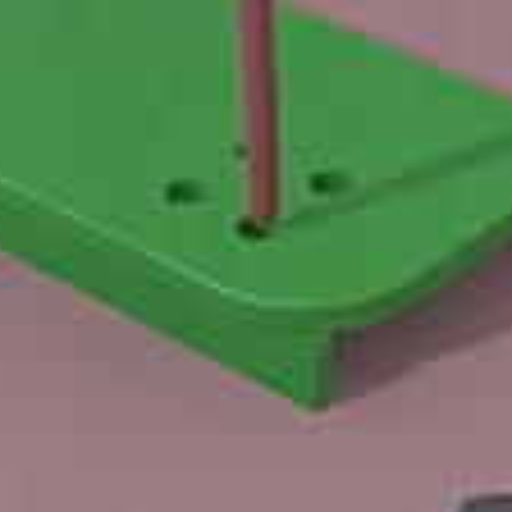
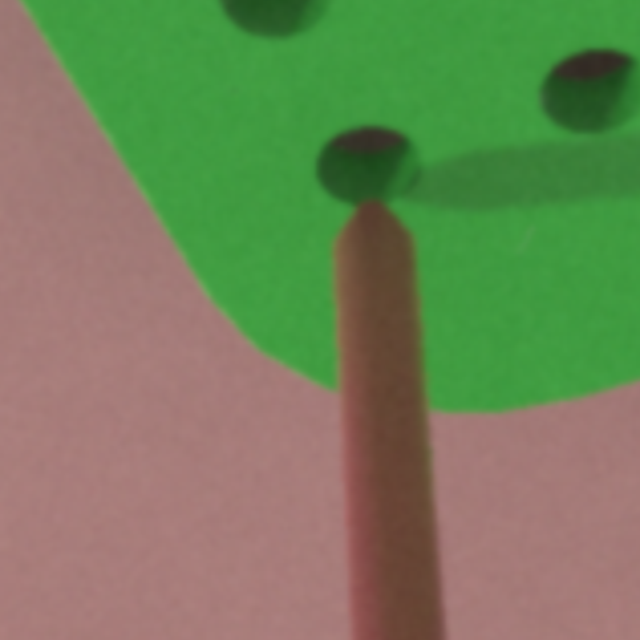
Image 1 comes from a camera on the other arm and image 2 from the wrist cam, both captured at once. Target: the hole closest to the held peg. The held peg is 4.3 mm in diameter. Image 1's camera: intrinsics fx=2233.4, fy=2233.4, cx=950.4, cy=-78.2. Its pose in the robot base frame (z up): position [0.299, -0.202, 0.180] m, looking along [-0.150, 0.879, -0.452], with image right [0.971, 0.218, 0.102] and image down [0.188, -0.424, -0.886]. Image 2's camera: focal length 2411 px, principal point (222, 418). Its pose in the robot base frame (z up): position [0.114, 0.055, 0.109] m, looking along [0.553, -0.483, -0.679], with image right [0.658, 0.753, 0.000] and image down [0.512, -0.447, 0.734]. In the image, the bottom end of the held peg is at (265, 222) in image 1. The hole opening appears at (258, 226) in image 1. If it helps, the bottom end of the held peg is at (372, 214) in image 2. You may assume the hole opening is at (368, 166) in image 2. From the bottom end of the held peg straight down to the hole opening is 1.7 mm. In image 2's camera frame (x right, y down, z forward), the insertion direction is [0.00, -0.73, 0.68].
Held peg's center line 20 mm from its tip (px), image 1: (259, 82)
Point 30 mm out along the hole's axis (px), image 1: (249, 15)
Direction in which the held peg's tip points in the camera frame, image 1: [-0.10, 0.89, 0.45]
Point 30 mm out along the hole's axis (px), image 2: (397, 623)
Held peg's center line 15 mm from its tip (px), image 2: (385, 426)
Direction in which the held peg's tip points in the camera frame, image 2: [0.00, -0.73, 0.68]
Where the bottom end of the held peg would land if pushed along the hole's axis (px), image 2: (371, 192)
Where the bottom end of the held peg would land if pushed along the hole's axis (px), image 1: (266, 233)
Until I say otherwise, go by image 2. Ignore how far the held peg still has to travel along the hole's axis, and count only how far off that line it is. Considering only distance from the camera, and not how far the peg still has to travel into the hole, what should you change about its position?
Move it closer to the camera
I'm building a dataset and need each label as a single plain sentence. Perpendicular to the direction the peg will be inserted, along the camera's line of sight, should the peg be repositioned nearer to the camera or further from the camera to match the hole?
It should be repositioned nearer to the camera.
